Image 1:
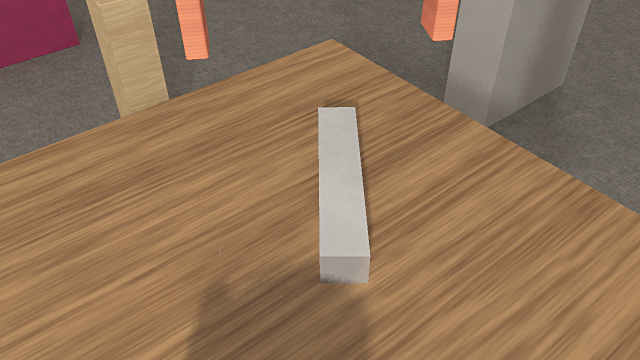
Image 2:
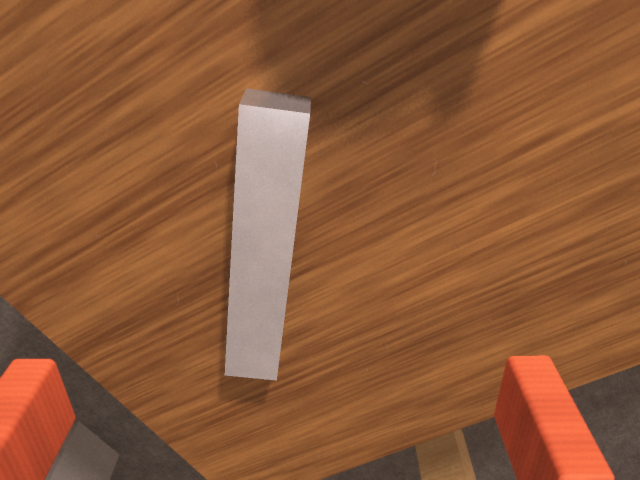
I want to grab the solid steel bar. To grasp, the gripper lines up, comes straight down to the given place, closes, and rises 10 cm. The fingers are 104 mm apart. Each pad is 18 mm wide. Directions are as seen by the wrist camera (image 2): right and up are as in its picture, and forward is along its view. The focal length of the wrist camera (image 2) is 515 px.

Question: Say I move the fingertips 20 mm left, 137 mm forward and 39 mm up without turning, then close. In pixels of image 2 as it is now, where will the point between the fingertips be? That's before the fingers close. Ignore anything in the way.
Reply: [262, 234]

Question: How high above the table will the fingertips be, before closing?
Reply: 9 mm

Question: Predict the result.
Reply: It's held firmly, and lifts cleanly.

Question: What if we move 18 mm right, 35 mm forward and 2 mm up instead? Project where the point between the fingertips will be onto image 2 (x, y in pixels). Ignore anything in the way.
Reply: [348, 348]

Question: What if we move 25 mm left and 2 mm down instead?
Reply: [177, 394]

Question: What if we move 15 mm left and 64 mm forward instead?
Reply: [255, 337]

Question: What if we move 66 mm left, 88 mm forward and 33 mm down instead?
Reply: [138, 408]
